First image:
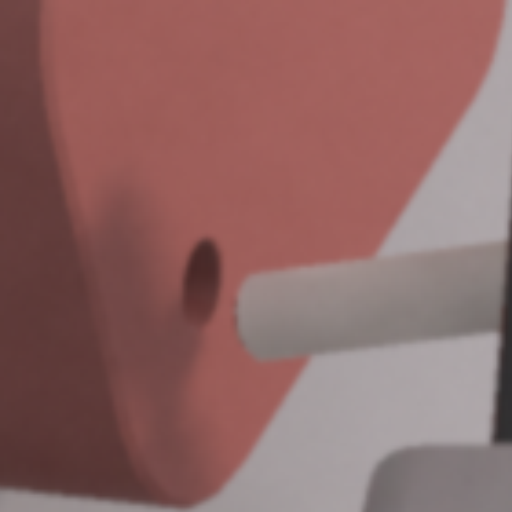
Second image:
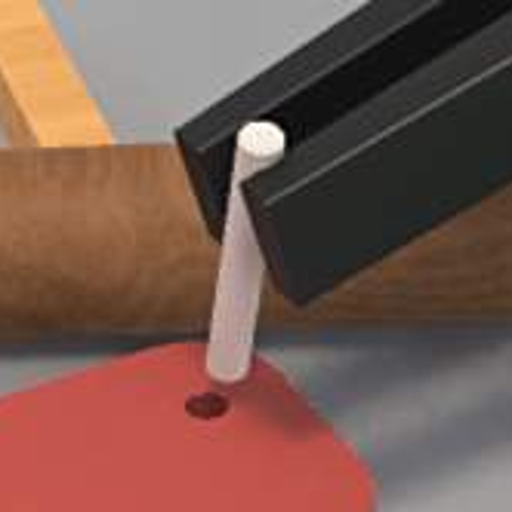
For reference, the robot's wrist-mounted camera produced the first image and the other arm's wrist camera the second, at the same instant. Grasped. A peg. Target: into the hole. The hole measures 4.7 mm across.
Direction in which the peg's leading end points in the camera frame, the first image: [-0.91, 0.16, 0.37]
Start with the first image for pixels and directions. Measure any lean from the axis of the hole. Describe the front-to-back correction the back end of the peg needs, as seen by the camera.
Leaning away from the camera
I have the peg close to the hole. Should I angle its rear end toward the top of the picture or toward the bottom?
Bottom
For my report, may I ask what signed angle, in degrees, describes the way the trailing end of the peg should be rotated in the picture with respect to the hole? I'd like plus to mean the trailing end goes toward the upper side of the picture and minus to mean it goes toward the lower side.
-11°
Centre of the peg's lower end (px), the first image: [251, 318]
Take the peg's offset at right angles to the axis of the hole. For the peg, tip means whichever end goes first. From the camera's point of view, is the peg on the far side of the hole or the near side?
The near side
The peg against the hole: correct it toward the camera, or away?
away
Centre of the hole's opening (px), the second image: [206, 405]
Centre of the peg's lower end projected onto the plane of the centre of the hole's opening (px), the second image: [226, 398]
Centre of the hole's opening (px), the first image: [203, 284]
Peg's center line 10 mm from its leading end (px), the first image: [424, 296]
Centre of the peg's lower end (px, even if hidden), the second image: [226, 369]
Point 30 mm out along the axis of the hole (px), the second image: [208, 153]
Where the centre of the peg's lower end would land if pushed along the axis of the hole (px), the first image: [185, 312]
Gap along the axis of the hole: 0.0037 m
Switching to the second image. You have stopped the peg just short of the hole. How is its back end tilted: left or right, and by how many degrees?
Right, 6°
